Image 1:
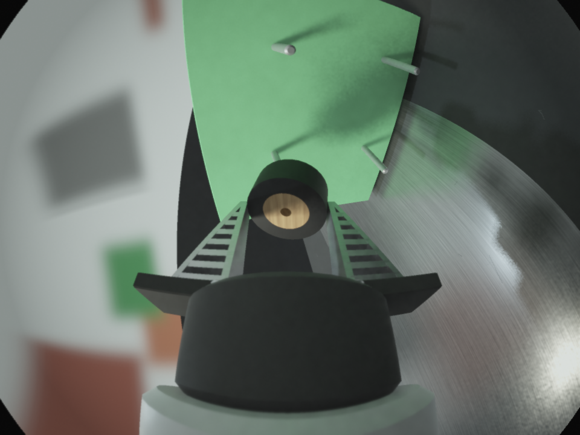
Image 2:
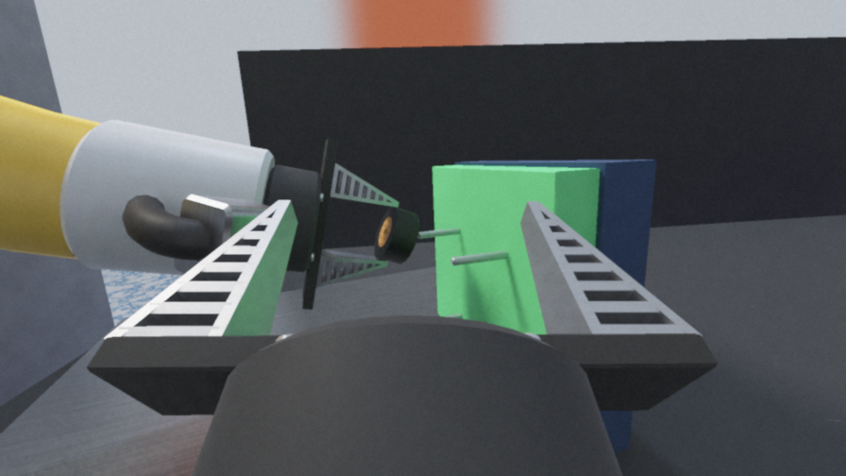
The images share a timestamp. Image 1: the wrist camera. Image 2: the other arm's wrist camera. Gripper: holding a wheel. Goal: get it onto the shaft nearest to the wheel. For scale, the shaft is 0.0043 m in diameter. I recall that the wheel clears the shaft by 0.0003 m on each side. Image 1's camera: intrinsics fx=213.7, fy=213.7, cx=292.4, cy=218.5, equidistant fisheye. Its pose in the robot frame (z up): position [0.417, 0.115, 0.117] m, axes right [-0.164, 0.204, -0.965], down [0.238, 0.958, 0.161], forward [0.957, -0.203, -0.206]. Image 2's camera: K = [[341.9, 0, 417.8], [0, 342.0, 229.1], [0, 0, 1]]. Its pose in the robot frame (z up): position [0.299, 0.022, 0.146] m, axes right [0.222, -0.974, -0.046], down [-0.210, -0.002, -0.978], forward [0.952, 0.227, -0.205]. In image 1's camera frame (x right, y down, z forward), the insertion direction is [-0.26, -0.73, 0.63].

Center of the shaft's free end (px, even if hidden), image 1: (285, 182)
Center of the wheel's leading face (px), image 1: (291, 190)
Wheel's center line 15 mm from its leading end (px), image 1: (286, 210)
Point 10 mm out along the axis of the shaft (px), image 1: (290, 194)
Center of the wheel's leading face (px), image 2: (407, 239)
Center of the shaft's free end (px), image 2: (417, 235)
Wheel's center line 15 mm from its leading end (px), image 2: (386, 232)
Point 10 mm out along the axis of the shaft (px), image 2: (403, 237)
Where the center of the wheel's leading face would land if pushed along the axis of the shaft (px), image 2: (418, 237)
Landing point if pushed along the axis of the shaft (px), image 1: (288, 180)
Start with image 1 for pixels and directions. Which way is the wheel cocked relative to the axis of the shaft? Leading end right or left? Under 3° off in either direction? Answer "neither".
Right
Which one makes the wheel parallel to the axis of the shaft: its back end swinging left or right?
Right
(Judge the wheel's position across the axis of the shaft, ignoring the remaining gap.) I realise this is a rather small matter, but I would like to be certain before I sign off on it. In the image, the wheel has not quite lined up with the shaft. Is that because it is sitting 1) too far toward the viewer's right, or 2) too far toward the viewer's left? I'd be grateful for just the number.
1
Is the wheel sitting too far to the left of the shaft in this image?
No
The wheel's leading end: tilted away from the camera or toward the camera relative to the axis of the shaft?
Away
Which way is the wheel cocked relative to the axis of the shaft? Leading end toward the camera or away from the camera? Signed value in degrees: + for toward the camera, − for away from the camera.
-12.0
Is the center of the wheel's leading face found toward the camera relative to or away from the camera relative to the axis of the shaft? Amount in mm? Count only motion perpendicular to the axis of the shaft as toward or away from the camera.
Toward, 0.1 mm
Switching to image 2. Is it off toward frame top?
No
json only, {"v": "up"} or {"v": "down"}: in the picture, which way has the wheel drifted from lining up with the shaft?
{"v": "down"}
